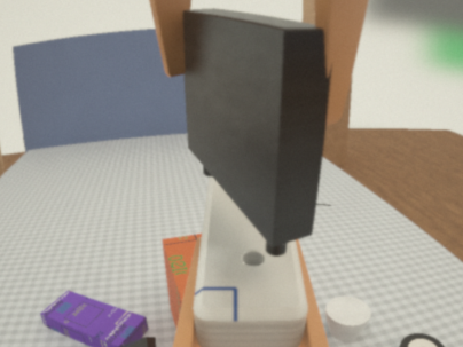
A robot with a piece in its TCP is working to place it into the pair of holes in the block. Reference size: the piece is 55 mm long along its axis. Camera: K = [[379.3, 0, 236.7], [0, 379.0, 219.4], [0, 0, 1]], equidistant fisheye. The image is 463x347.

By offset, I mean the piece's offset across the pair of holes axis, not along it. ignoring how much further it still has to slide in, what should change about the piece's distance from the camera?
make it farther
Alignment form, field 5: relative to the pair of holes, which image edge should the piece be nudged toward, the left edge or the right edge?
Right edge
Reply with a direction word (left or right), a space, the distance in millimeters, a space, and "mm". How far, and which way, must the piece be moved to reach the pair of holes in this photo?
right 4.0 mm
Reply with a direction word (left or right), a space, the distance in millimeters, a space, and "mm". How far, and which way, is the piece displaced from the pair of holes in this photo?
left 4.0 mm
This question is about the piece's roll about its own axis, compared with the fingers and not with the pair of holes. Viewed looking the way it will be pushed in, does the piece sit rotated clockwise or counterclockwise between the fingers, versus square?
clockwise
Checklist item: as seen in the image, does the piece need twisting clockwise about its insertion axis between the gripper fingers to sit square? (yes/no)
No
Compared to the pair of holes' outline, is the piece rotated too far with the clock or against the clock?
against
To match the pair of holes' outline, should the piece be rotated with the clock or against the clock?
with
